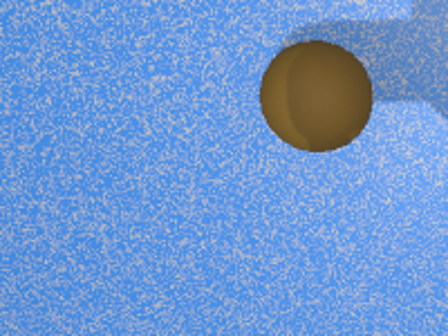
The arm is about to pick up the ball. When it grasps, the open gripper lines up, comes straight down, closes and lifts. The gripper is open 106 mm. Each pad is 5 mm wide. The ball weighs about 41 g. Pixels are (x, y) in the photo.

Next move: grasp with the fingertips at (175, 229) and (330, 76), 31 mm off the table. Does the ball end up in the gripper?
No
